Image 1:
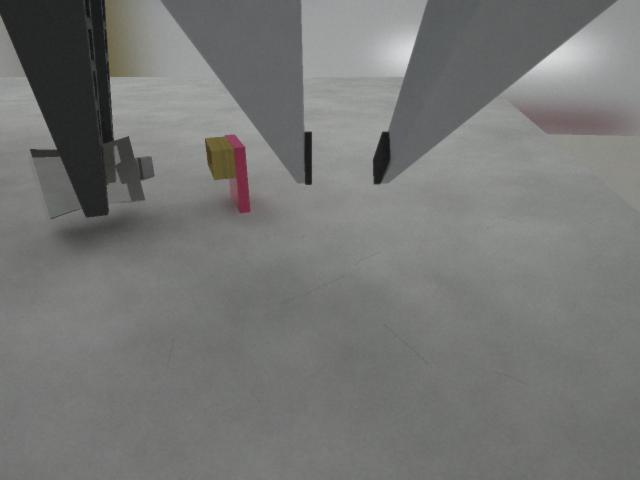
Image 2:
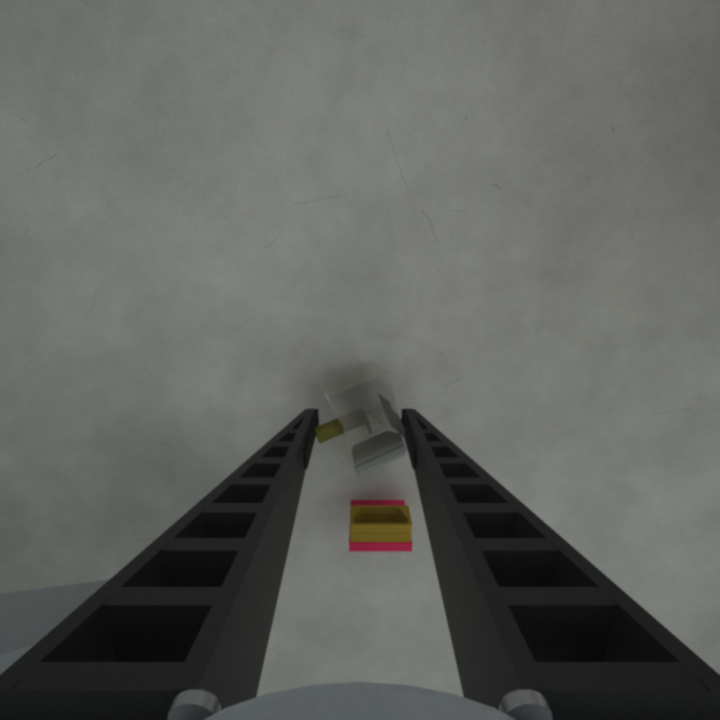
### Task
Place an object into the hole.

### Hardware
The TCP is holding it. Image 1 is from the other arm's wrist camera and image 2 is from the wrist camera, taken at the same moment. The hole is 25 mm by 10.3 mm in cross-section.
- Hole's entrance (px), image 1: (209, 158)
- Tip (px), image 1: (147, 168)
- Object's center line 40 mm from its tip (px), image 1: (41, 186)
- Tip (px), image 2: (379, 461)
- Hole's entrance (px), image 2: (380, 514)
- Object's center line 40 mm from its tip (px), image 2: (352, 379)
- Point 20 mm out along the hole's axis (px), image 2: (380, 476)
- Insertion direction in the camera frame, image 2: [0.00, 0.96, 0.27]
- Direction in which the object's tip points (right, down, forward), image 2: [0.29, 0.92, 0.25]
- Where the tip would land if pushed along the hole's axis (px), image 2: (379, 511)
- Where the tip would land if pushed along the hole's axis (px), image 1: (209, 162)
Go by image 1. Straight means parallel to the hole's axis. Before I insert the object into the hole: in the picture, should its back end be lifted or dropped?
Lifted
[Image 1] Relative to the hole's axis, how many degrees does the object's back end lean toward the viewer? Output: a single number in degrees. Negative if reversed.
17
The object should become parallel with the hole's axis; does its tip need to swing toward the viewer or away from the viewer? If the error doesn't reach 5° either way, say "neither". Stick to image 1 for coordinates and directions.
Toward
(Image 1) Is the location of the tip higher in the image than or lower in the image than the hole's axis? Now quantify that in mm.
Lower, 1.9 mm
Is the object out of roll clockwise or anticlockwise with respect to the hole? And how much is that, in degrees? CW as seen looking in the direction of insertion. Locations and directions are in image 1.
Anticlockwise, 18°
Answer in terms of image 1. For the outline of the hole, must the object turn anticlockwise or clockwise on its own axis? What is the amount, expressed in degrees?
Clockwise, 18°
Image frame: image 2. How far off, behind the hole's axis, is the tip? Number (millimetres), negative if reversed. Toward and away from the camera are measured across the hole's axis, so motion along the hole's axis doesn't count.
1.8
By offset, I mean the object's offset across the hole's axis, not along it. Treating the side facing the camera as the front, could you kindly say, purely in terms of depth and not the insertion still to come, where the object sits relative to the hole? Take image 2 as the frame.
Behind it
